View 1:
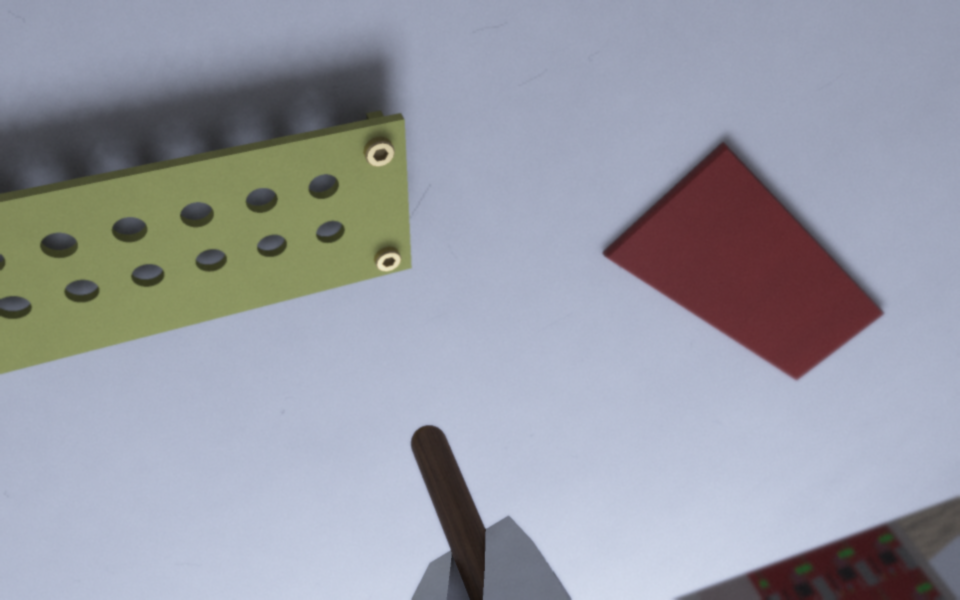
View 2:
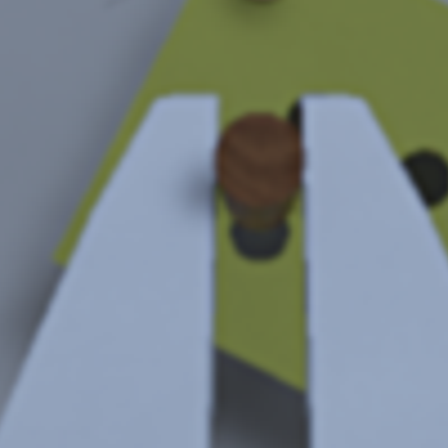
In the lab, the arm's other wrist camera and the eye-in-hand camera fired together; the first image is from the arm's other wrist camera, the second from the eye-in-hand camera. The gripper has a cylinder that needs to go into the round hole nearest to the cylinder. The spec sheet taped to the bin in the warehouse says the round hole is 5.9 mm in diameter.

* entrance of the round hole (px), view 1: (323, 186)
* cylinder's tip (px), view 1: (423, 429)
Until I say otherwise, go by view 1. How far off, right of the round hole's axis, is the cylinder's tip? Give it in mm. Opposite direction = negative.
0.0
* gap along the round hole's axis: 57.7 mm
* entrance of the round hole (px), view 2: (259, 232)
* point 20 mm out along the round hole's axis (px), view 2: (259, 221)
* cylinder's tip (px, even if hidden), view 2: (259, 194)
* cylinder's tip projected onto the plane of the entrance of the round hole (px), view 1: (323, 186)
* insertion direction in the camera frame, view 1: [-0.37, -0.70, 0.61]
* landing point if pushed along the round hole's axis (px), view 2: (259, 232)
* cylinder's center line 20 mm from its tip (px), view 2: (259, 173)
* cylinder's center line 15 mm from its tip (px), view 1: (459, 518)
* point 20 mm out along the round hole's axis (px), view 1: (352, 256)
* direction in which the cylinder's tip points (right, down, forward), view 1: [-0.37, -0.70, 0.61]
